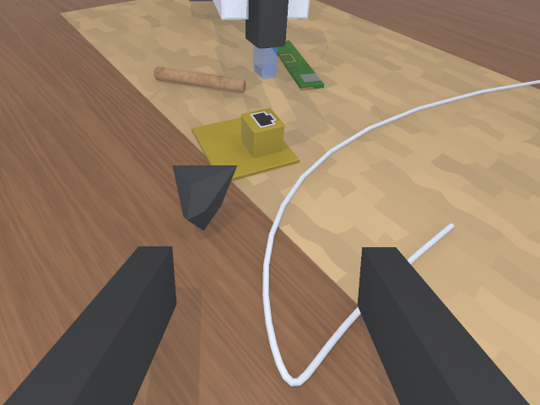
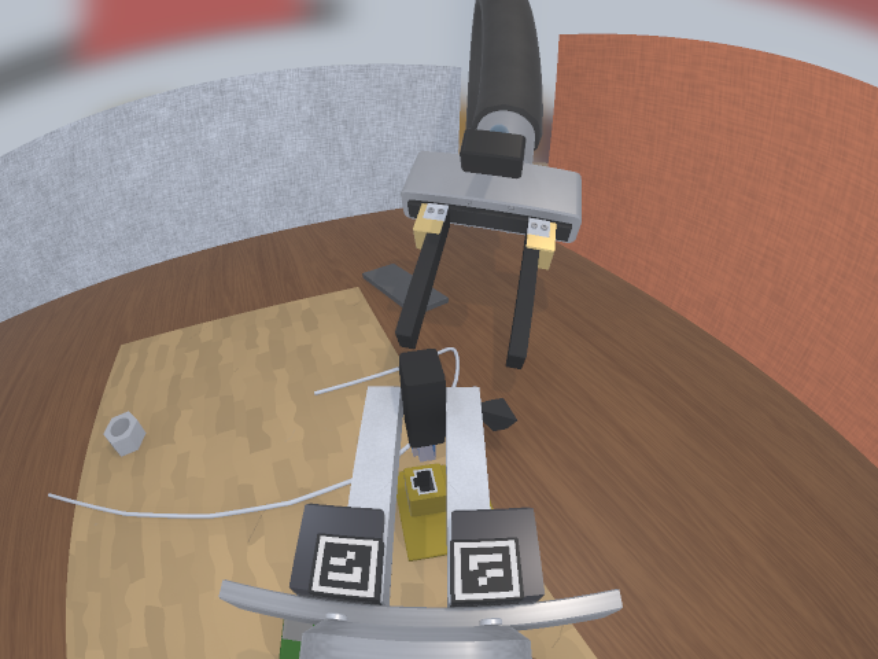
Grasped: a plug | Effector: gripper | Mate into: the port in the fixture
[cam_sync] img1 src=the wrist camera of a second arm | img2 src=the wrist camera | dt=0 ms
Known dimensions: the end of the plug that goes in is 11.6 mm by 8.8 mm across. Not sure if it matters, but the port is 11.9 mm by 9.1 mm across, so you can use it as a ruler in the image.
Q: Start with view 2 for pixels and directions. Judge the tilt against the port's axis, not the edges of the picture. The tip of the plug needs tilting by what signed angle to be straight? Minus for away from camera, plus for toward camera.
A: +4°

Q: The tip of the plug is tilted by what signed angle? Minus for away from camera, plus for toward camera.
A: -4°

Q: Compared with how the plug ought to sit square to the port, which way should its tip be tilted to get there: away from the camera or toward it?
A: Toward it
